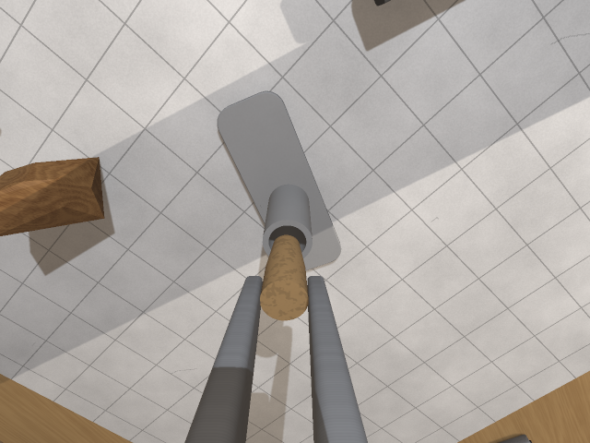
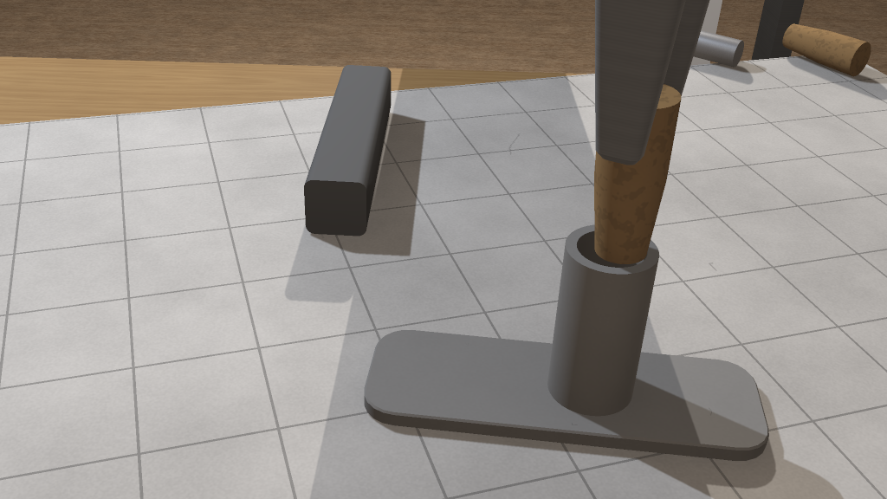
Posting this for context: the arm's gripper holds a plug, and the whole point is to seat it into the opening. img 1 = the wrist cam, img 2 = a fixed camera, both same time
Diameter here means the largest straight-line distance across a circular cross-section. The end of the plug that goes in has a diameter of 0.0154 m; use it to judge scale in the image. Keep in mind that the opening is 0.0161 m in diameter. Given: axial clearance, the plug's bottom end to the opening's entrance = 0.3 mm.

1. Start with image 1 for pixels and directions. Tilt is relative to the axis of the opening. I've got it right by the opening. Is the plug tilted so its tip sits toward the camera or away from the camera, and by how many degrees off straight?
Tip away from the camera, 1.8°
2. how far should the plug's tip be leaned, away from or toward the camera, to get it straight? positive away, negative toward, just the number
-1.8°
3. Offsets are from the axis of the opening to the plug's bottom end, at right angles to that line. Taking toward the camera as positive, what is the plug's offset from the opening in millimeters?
-2.2 mm
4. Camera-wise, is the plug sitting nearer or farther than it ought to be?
farther
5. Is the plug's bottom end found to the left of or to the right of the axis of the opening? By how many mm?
0.4 mm left
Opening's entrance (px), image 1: [287, 242]
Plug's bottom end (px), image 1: [286, 247]
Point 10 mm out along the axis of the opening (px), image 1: [287, 254]
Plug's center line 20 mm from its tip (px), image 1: [285, 272]
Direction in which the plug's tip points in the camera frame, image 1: [0.00, -0.41, 0.91]
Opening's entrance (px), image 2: [612, 248]
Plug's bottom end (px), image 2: [620, 250]
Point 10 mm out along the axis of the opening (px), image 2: [618, 210]
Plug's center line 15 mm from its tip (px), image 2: [628, 191]
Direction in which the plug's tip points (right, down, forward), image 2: [-0.01, 0.86, 0.52]
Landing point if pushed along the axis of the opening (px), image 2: [620, 251]
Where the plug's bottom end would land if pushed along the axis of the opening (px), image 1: [286, 246]
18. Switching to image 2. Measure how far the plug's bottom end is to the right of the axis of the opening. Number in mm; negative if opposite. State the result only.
2.0
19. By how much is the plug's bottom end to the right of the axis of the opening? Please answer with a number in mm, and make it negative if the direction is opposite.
2.0
